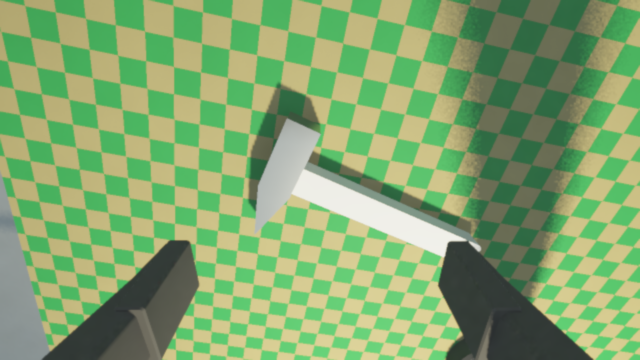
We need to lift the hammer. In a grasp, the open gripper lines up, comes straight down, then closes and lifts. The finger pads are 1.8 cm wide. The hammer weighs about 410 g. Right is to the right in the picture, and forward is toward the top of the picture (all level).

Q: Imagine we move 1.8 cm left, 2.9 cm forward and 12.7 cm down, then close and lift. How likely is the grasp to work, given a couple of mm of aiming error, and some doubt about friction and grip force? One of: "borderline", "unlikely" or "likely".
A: borderline

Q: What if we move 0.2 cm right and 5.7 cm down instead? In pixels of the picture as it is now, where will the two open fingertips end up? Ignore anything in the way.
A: (240, 192) and (404, 193)

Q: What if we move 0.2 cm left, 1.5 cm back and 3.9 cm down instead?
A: (226, 236) and (401, 236)
